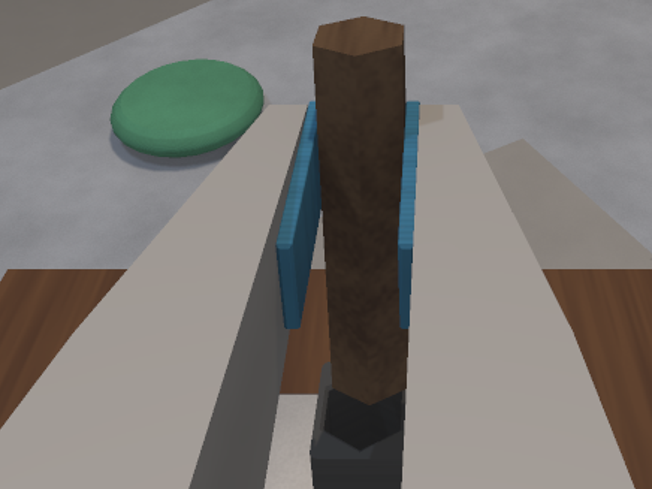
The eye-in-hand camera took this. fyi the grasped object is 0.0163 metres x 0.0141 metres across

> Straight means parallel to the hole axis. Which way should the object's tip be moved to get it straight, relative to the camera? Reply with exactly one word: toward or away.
away
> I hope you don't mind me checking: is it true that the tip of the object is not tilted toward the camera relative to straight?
No
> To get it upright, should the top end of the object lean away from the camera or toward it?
toward
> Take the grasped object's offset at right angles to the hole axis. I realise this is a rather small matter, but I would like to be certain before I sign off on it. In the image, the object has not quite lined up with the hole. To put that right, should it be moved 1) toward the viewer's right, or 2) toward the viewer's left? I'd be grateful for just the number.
2
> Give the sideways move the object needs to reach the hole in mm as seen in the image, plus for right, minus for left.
-2 mm
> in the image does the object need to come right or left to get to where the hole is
left
